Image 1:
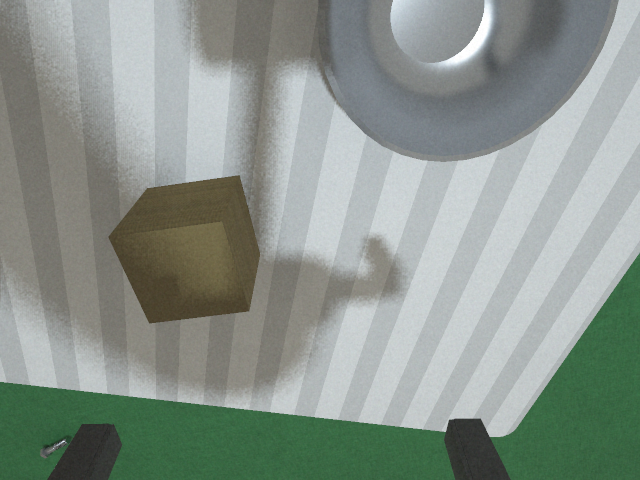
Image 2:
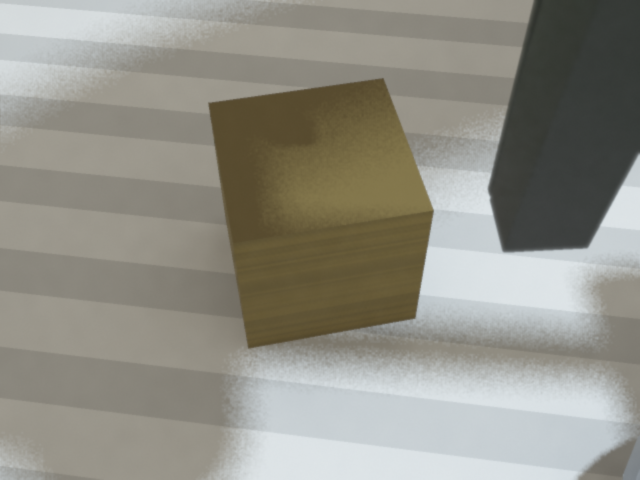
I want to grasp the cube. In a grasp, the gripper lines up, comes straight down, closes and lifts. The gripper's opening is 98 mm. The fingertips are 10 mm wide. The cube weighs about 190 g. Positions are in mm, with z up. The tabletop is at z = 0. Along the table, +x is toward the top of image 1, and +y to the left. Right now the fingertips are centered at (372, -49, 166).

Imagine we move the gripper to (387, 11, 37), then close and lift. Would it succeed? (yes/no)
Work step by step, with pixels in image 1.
Open fingertips: (93, 199) and (275, 198)
Their height above the table: 37 mm
Way in: clear.
The fingers overlap it by 22 mm from their tips.
They only catch its edge, so the first finger pushes it aside.
Answer: no

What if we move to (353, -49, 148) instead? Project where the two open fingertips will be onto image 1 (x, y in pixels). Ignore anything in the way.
(151, 420) and (424, 416)

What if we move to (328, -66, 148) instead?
(209, 460) and (459, 456)

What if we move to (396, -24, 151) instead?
(35, 341) and (361, 337)
